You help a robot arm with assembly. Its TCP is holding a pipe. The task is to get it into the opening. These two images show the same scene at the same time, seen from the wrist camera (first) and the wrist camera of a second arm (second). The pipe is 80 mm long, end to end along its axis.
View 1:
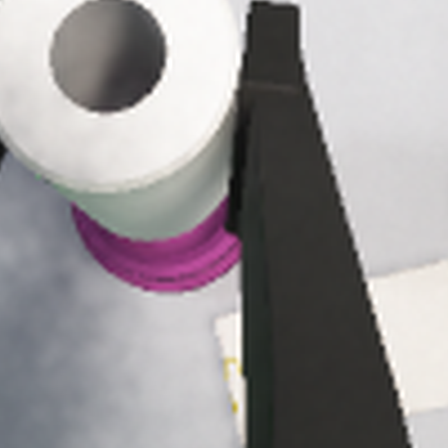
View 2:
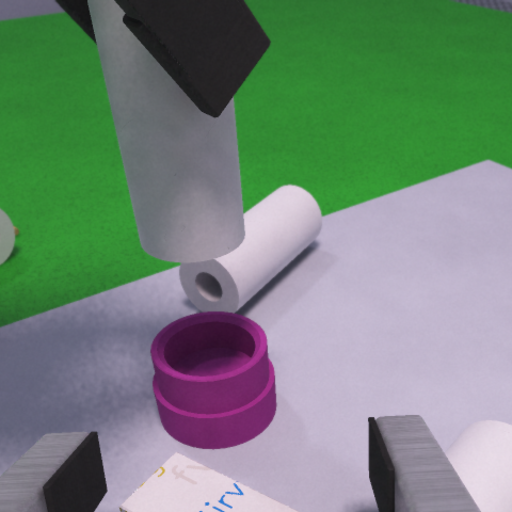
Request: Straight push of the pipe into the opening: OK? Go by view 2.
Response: Yes. It's lined up and straight, so guide it straight in.
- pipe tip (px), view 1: (152, 148)
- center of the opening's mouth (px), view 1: (164, 175)
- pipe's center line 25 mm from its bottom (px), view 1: (141, 126)
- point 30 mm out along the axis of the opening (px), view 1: (155, 156)
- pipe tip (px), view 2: (193, 236)
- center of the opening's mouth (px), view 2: (209, 343)
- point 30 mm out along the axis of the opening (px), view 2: (197, 266)
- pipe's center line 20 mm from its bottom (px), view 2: (183, 169)
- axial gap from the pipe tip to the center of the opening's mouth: 40.0 mm
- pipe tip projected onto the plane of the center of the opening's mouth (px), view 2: (209, 343)
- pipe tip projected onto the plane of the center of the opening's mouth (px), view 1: (164, 175)
